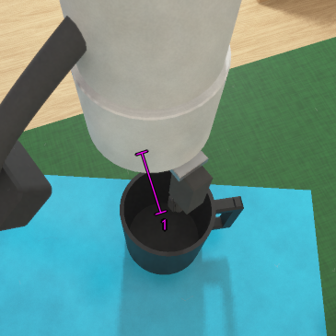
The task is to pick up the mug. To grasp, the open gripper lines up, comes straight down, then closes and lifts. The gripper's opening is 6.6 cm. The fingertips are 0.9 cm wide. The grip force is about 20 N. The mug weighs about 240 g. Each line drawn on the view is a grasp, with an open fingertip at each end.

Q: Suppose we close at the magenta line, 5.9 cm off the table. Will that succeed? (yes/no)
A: yes
